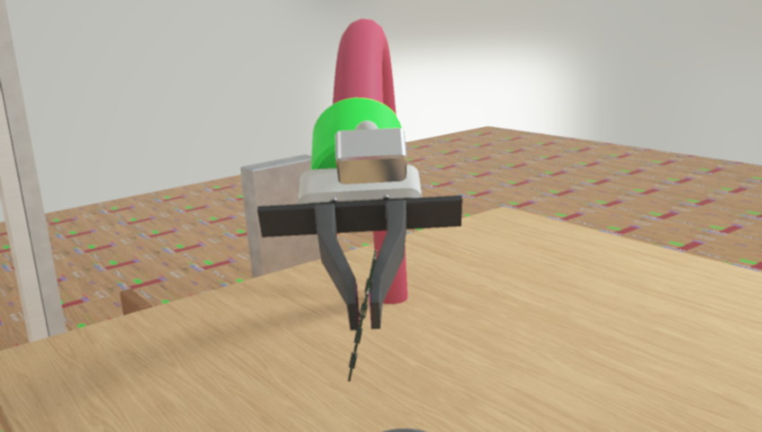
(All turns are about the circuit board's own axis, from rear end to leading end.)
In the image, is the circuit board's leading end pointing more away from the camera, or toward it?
toward

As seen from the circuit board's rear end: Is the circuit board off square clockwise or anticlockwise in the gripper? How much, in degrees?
anticlockwise, 15 degrees

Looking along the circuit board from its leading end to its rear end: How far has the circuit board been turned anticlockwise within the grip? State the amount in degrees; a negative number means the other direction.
-15
